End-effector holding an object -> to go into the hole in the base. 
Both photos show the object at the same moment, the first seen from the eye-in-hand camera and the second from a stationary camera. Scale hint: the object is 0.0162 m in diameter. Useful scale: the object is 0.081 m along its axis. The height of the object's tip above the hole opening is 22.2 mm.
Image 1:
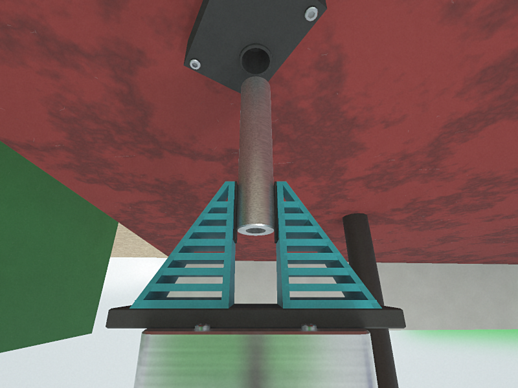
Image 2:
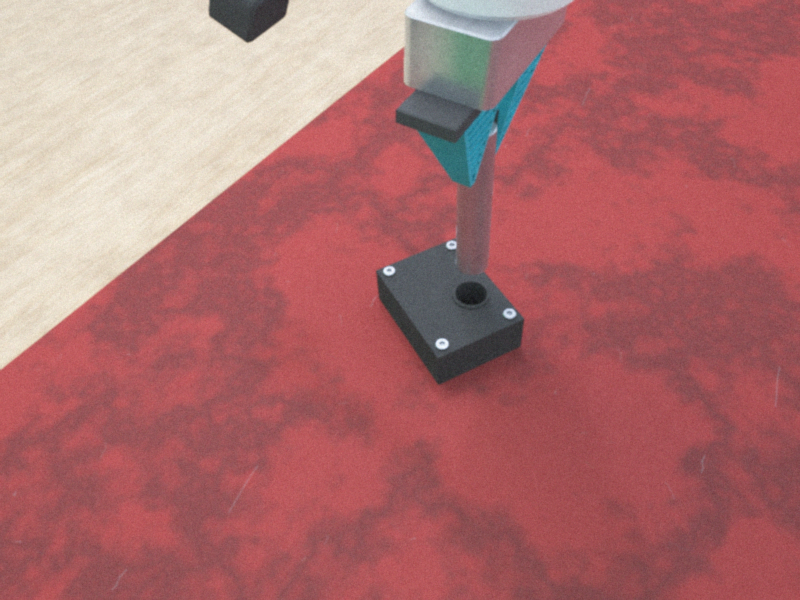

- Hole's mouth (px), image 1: (255, 61)
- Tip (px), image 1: (255, 89)
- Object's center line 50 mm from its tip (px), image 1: (255, 166)
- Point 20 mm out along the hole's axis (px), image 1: (255, 86)
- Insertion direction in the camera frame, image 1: [0.00, -0.92, 0.40]
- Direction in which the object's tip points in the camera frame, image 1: [0.00, -0.92, 0.40]
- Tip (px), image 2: (472, 263)
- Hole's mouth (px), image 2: (471, 293)
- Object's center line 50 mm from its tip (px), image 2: (475, 184)
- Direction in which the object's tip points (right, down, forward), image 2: [0.05, 0.67, 0.74]
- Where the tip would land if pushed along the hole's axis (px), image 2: (470, 293)
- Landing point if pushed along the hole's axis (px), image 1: (255, 61)
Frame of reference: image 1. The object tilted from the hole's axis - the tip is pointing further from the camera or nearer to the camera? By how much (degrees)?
0.0 deg
